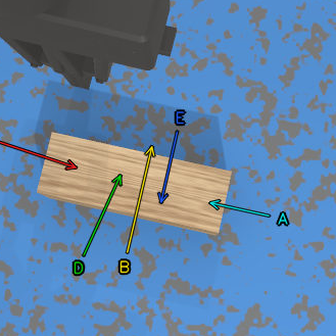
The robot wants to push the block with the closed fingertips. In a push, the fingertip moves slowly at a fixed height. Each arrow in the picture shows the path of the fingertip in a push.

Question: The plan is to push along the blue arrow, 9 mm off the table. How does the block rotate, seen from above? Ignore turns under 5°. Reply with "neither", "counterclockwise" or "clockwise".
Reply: clockwise
